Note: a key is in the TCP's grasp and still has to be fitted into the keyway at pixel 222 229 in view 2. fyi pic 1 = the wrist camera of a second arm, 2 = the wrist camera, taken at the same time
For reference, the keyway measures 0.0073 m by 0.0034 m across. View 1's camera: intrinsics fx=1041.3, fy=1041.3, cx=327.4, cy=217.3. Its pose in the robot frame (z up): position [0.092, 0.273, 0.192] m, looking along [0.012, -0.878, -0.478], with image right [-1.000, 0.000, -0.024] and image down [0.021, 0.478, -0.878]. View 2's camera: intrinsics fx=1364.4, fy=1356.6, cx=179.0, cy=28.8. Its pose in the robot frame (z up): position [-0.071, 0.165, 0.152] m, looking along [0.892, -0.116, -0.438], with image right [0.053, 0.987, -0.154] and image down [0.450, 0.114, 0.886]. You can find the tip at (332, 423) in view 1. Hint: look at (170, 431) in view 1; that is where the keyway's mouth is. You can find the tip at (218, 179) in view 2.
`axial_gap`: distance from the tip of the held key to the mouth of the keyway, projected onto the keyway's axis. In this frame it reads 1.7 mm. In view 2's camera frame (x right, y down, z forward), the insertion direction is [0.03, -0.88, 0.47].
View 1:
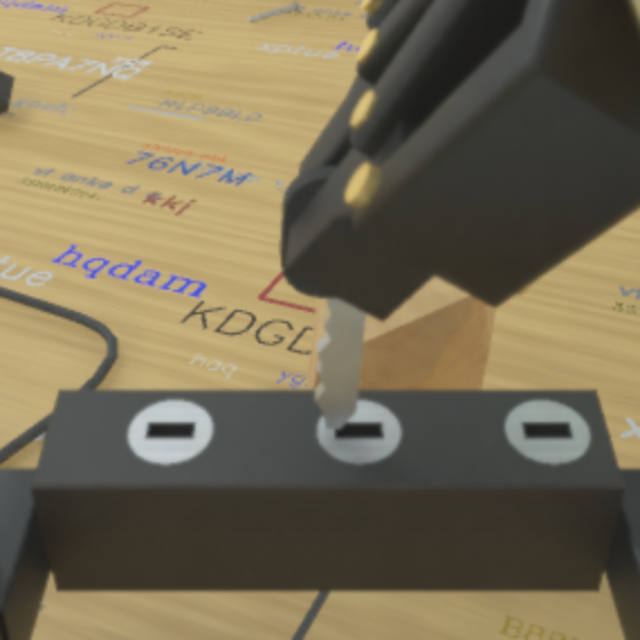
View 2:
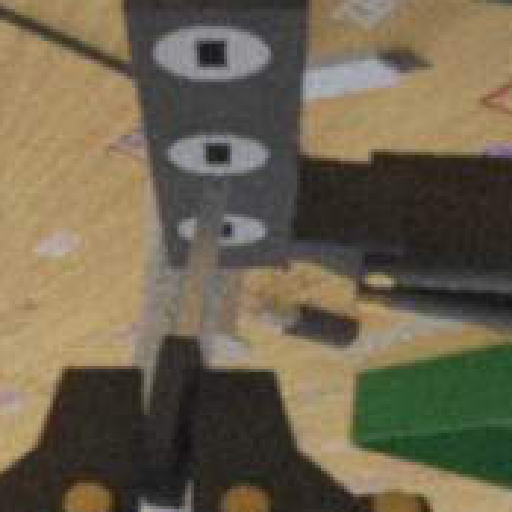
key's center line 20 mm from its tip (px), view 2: (191, 326)
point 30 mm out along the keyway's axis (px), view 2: (219, 441)
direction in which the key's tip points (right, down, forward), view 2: [0.18, -0.84, 0.52]
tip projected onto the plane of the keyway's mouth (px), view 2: (218, 166)
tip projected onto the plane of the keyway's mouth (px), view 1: (332, 431)

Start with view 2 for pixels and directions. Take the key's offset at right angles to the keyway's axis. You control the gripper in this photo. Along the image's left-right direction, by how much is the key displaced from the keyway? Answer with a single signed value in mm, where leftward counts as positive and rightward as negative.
+0.7 mm

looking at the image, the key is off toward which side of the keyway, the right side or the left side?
the left side

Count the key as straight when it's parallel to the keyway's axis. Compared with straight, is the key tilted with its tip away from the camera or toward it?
It's tilted with its tip away from the camera.

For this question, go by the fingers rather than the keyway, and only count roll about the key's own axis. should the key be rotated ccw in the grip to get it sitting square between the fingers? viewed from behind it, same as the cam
no

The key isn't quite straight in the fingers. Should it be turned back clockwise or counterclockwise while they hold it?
It should be turned back clockwise, 7.1 degrees.

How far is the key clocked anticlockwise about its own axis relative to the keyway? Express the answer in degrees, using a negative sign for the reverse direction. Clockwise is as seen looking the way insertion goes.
3.9

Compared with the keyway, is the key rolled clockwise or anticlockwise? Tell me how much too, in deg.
3.9° anticlockwise

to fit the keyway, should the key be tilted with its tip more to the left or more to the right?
left

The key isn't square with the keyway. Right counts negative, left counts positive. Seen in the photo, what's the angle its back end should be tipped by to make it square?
-8.7°

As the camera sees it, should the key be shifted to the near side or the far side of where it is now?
the far side

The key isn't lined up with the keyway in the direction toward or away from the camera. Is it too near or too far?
Too near
